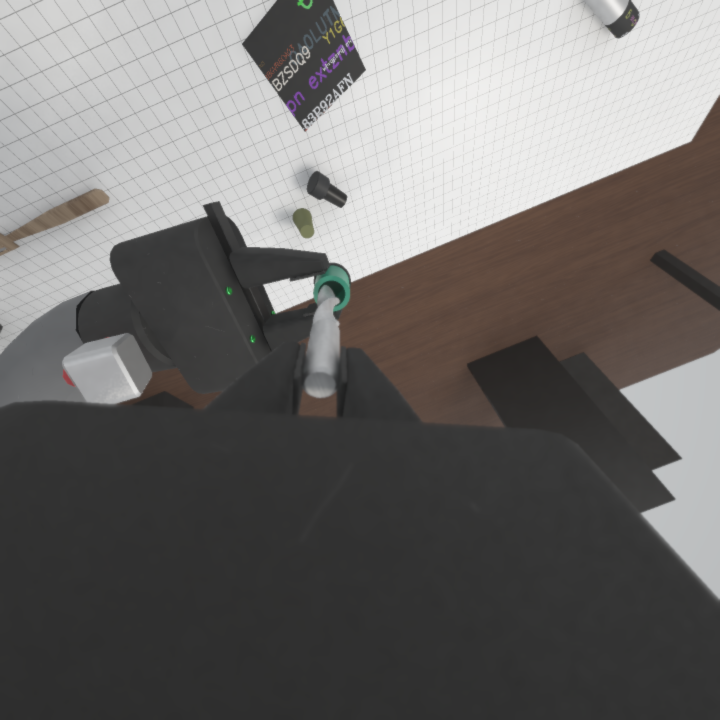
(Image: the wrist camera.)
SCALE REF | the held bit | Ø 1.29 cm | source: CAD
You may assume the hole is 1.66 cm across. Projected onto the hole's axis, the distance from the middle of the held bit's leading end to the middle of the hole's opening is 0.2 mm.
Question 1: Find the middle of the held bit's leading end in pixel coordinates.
(329, 294)

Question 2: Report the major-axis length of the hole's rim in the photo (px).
28 px

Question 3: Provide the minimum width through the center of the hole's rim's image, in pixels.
26 px

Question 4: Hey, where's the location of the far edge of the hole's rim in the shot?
(330, 306)

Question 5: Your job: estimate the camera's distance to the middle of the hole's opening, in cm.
19.0 cm

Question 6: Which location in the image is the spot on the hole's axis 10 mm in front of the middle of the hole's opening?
(331, 299)

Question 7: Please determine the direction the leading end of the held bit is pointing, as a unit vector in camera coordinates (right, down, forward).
[-0.06, -0.50, 0.86]

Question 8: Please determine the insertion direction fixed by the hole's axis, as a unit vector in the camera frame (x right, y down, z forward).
[-0.06, -0.50, 0.86]

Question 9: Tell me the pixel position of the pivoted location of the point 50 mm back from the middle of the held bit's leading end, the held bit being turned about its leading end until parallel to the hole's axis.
(326, 328)

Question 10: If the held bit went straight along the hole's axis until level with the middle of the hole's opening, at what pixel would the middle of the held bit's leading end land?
(329, 294)

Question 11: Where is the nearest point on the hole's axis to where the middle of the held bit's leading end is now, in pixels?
(331, 294)

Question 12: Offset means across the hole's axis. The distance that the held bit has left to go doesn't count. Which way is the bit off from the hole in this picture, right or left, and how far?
Left, 1.6 mm
